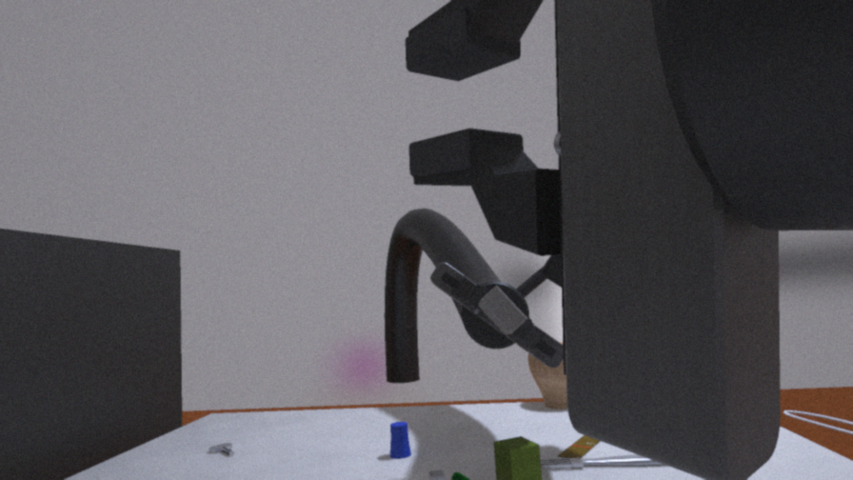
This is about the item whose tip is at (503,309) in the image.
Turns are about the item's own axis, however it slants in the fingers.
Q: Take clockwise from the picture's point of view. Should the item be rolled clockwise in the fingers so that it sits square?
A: no
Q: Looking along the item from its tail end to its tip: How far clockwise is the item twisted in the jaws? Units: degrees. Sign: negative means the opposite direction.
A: -12
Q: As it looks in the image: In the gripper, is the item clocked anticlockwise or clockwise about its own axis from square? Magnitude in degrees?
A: clockwise, 12 deg
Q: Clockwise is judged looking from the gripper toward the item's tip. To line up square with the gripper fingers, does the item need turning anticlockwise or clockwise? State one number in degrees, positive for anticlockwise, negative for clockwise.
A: -12
